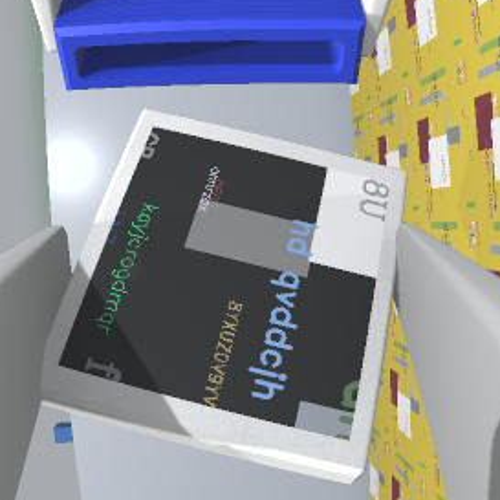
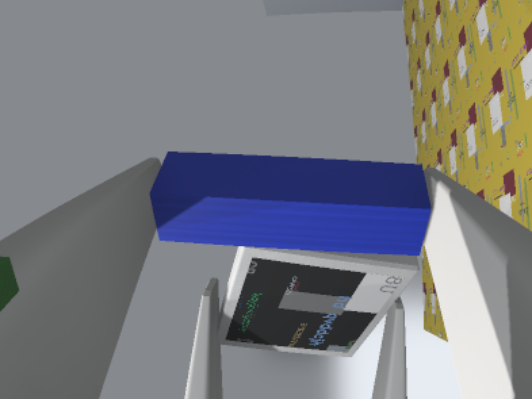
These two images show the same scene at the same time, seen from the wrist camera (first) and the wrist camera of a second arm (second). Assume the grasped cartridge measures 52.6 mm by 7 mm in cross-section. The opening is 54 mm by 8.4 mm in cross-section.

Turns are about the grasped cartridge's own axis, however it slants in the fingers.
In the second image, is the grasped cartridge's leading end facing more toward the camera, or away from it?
toward
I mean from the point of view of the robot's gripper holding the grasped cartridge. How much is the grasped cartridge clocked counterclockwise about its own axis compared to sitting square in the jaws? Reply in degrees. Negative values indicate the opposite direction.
-5.4
